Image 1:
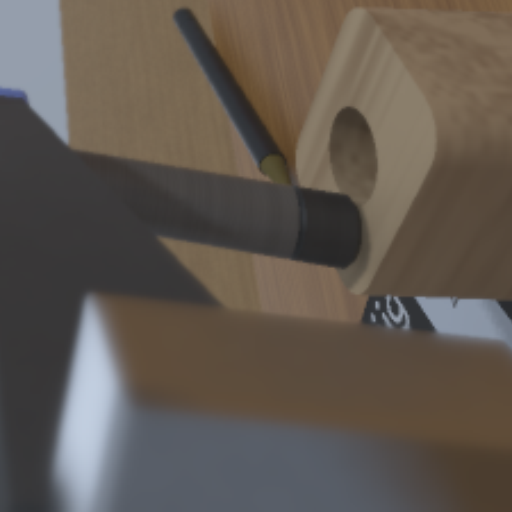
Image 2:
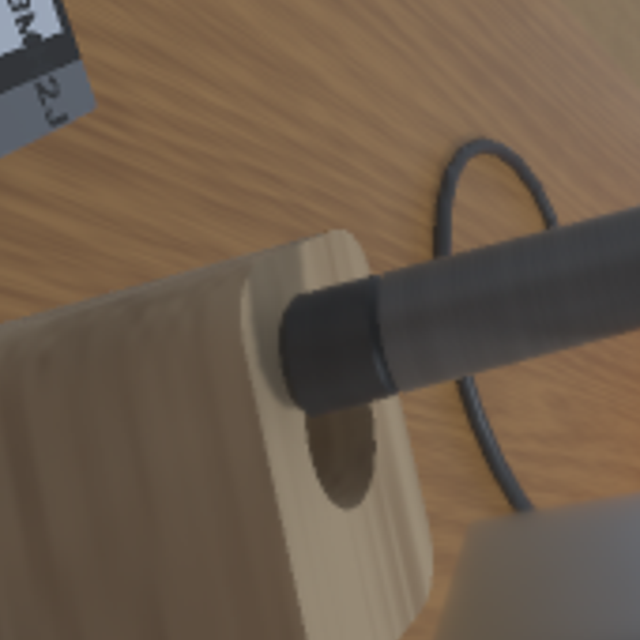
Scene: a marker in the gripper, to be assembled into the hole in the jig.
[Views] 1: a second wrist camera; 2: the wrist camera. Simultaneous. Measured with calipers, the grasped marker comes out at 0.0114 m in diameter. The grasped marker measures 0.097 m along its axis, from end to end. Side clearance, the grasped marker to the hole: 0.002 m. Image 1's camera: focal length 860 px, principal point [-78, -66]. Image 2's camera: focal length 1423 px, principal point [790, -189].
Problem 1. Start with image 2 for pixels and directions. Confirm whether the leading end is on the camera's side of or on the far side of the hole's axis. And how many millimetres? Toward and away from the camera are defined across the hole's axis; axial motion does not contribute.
Camera's side, 9.2 mm
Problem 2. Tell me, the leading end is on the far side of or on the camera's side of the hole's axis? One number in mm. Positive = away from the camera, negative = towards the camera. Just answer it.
-9.2
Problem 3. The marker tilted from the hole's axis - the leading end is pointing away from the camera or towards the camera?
Towards
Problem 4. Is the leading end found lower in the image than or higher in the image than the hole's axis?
Higher
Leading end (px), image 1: [349, 232]
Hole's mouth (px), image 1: [352, 155]
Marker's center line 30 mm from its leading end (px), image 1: [157, 199]
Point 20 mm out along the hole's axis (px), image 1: [226, 151]
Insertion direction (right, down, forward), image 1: [1.00, 0.03, 0.00]
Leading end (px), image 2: [296, 357]
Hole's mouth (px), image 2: [341, 426]
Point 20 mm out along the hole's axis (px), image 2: [529, 375]
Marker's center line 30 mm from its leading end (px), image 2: [601, 276]
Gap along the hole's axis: 0.9 mm
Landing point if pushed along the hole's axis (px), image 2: [287, 360]
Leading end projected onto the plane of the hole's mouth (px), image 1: [355, 232]
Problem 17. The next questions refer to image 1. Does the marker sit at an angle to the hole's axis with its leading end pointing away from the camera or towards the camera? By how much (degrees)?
Towards, 4°
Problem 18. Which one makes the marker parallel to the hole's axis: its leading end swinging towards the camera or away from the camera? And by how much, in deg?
Away, 4°
